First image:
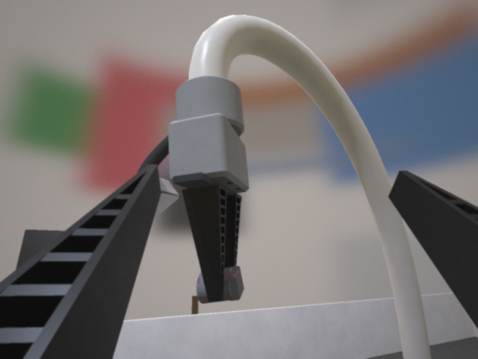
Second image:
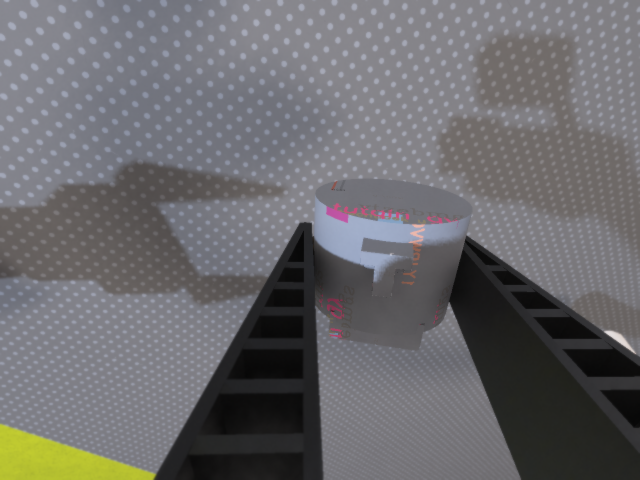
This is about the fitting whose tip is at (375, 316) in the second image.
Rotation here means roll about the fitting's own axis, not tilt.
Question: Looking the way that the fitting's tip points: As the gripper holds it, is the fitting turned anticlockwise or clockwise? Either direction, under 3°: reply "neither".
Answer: clockwise
